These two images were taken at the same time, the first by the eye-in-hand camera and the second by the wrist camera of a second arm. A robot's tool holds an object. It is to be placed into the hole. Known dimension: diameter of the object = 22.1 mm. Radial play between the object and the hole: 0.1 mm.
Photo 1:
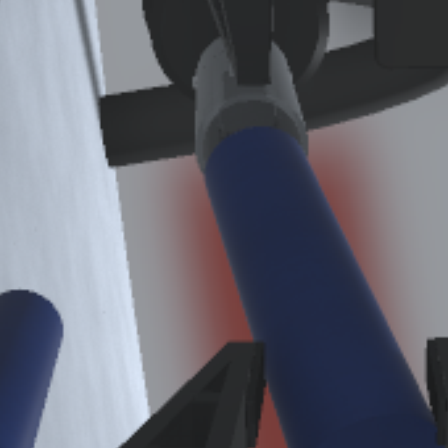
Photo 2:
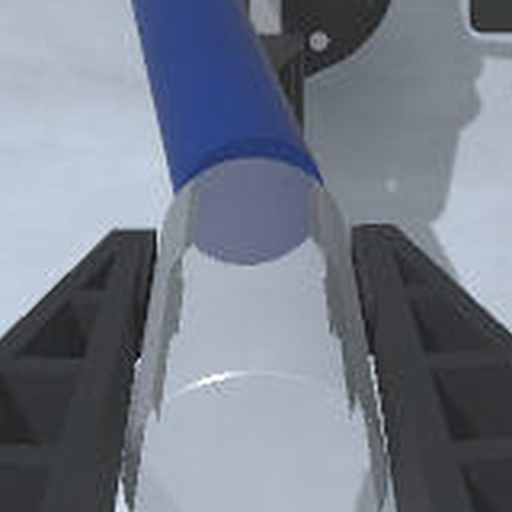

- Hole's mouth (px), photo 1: (252, 147)
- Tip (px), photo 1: (255, 172)
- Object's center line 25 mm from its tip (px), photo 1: (281, 237)
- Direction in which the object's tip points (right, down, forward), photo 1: [-0.21, -0.44, 0.87]
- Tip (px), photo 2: (252, 203)
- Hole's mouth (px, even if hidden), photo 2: (253, 245)
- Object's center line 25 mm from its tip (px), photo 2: (227, 129)
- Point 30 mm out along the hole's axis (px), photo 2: (252, 169)
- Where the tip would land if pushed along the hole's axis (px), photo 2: (252, 244)
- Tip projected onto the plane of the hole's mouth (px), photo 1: (252, 148)

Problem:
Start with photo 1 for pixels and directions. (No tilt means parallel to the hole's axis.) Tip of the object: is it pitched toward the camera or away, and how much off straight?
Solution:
Toward, 10°

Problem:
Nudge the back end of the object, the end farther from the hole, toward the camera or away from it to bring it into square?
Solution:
Toward the camera

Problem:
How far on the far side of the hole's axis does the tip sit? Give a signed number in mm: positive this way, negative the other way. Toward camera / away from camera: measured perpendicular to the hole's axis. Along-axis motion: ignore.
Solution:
0.2

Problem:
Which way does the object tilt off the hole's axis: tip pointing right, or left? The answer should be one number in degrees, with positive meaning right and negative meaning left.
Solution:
-7

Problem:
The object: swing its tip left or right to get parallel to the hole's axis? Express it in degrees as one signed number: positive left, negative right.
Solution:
-7
